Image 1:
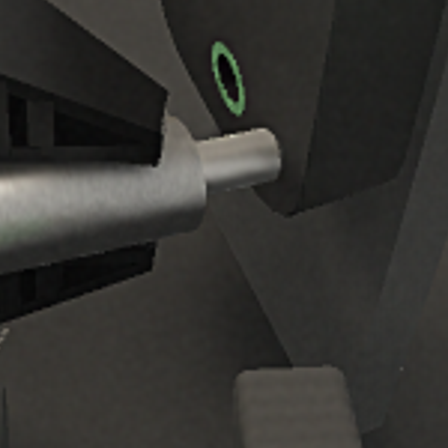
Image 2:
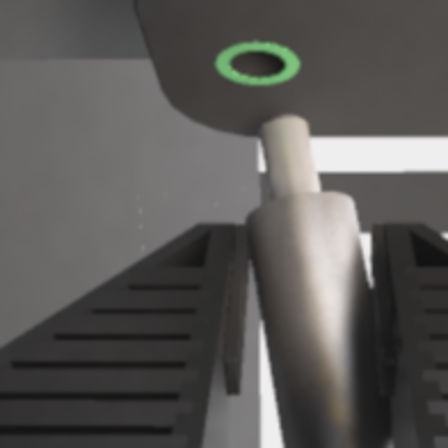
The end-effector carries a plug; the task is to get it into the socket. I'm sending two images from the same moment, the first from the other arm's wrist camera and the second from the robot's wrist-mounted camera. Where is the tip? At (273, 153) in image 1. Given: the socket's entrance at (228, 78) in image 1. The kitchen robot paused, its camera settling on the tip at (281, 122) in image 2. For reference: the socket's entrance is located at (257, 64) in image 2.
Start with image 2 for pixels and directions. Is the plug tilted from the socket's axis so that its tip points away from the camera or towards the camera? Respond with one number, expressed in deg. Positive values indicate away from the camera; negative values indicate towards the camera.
0
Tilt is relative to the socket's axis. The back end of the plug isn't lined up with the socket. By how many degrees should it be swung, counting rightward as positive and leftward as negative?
-10°
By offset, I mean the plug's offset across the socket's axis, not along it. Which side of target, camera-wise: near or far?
Far.
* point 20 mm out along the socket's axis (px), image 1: (55, 132)
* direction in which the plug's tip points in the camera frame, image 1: [0.92, -0.14, 0.38]
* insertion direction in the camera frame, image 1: [0.93, -0.26, 0.25]
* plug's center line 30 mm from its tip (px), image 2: (331, 386)
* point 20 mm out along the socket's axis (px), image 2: (254, 257)
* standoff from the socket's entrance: 0.0005 m
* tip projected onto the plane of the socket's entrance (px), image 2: (281, 118)
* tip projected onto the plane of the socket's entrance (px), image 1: (278, 151)
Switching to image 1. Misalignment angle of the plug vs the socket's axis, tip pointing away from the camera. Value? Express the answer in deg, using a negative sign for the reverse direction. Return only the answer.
+9
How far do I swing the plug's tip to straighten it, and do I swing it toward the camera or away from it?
9°, toward the camera
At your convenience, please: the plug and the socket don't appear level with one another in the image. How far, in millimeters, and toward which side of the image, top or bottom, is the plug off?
Toward the bottom, 9.0 mm
